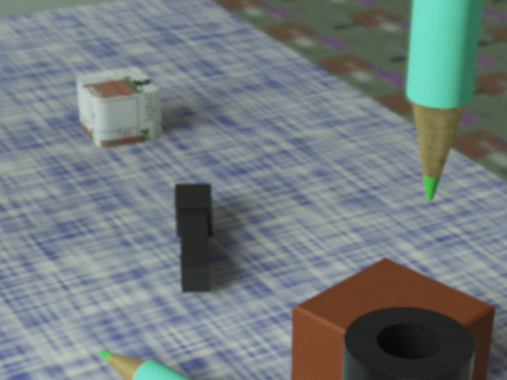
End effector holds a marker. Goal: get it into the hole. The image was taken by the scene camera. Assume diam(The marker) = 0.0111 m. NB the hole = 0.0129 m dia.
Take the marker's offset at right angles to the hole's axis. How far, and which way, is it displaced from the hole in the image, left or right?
1 mm right

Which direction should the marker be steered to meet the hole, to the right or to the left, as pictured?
It should be steered to the left.

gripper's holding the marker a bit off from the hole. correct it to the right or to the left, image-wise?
to the left
